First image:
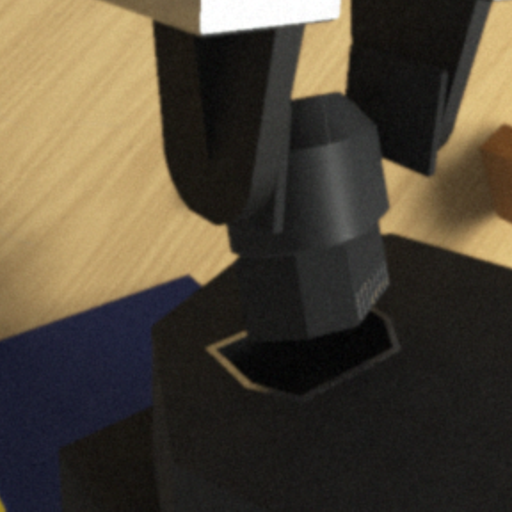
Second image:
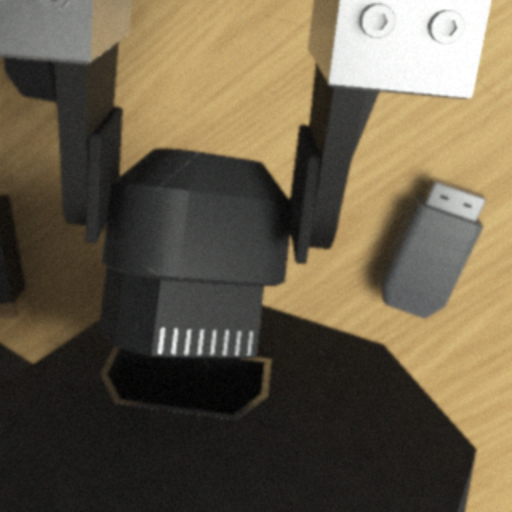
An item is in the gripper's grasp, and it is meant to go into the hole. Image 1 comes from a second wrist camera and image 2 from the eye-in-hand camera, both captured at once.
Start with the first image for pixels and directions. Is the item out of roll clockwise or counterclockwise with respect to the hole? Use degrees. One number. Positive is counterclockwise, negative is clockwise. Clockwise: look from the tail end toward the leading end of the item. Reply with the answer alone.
32

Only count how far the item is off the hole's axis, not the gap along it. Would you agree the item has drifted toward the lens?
Yes

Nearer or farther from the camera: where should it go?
farther

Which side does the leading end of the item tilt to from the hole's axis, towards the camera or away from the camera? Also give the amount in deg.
towards, 17 degrees

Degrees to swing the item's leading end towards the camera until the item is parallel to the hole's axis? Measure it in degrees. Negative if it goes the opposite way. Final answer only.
-17

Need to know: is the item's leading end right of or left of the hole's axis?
right

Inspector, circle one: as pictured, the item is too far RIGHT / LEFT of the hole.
Right

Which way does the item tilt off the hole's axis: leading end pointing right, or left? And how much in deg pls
right, 13 degrees
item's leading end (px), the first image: (328, 307)
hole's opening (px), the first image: (315, 343)
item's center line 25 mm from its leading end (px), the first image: (298, 131)
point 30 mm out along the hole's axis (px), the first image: (327, 150)
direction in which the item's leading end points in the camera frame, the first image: [0.17, 0.99, 0.00]
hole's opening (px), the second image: (184, 378)
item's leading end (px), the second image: (185, 346)
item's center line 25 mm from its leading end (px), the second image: (205, 184)
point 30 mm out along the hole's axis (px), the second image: (192, 201)
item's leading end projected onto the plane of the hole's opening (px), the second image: (183, 385)
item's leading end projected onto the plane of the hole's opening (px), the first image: (325, 350)
